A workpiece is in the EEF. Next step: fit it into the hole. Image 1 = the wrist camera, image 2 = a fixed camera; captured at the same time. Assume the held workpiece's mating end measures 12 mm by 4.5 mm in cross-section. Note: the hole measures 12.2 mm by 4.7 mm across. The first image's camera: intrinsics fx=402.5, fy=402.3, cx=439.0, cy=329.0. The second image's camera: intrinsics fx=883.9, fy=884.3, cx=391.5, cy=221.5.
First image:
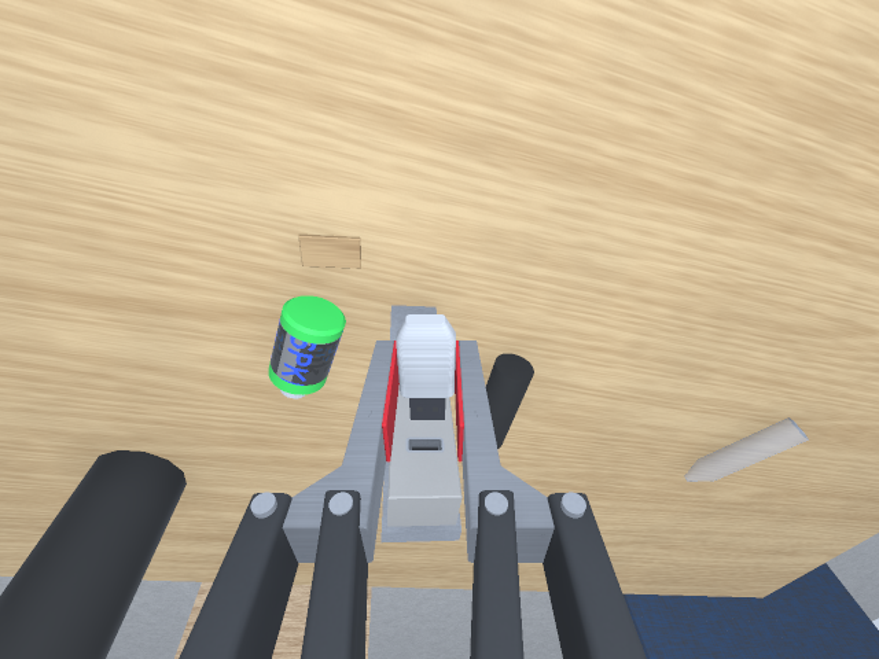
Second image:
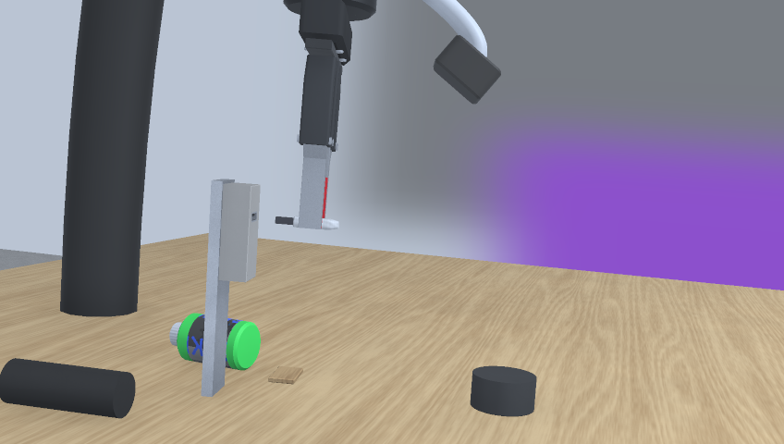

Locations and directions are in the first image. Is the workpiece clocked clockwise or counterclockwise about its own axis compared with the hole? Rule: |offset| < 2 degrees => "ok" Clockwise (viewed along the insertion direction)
clockwise
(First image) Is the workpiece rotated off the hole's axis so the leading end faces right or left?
right
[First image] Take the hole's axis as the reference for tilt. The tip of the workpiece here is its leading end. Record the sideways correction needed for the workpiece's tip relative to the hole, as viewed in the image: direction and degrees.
Left, 5°
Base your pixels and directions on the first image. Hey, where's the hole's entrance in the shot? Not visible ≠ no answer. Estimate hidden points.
x=425, y=444
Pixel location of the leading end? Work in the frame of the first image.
x=427, y=415
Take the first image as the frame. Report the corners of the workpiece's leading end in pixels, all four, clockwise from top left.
x=411, y=410, x=445, y=410, x=445, y=420, x=410, y=420
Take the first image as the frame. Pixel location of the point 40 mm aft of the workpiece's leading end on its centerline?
x=425, y=321
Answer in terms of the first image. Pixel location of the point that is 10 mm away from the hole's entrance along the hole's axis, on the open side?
x=427, y=427
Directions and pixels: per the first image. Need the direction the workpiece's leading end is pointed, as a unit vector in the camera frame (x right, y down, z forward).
[0.00, 0.81, 0.59]
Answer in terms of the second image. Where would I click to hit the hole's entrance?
x=254, y=216
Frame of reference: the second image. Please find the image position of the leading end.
x=276, y=219
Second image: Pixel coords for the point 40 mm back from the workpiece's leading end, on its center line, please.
x=337, y=225
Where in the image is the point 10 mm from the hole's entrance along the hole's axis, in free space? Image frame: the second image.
x=269, y=217
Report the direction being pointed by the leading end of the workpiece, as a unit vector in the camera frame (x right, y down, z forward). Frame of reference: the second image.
[-1.00, -0.08, 0.00]
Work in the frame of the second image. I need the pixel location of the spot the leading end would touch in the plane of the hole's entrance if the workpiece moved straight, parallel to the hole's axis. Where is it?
x=254, y=218
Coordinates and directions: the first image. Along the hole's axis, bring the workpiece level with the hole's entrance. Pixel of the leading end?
x=424, y=442
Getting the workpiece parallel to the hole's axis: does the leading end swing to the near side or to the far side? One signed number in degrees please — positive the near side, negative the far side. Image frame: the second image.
-5
